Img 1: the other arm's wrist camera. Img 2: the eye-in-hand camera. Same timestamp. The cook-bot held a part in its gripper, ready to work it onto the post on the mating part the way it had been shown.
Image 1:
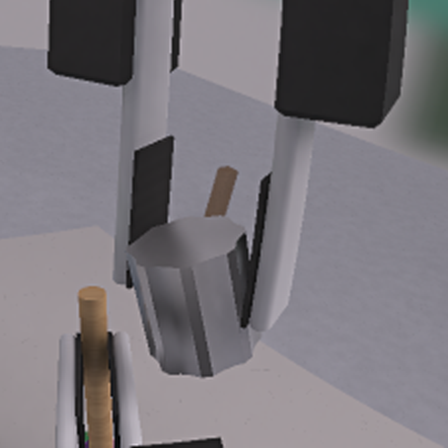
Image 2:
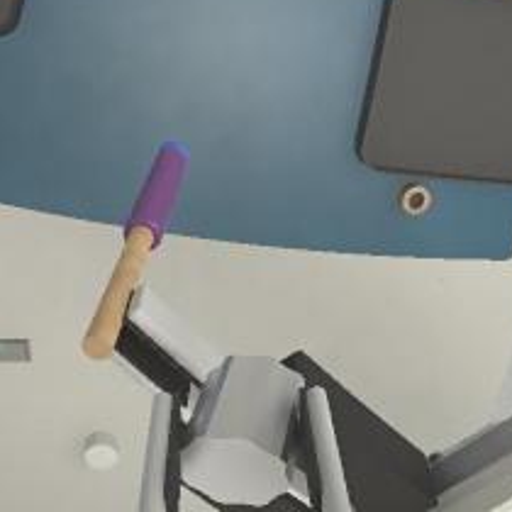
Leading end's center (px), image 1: [206, 345]
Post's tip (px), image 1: [91, 293]
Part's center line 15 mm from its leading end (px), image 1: [191, 268]
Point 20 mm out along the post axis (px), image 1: [87, 200]
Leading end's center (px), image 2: [257, 389]
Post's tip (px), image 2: [96, 348]
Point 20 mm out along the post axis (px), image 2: [67, 420]
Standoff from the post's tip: 1.7 mm
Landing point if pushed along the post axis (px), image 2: [257, 383]
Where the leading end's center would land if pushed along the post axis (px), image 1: [205, 353]

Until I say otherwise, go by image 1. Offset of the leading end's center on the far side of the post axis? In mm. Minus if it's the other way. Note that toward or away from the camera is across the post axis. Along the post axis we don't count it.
-20.7

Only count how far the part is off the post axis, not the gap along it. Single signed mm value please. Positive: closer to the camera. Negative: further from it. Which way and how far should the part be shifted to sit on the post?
-20.7

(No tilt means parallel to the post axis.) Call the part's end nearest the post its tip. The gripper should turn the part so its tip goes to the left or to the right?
So the tip goes to the left.

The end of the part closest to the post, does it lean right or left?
It leans right.

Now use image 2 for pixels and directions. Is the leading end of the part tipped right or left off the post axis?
Right

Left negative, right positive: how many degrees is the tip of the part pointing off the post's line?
8°
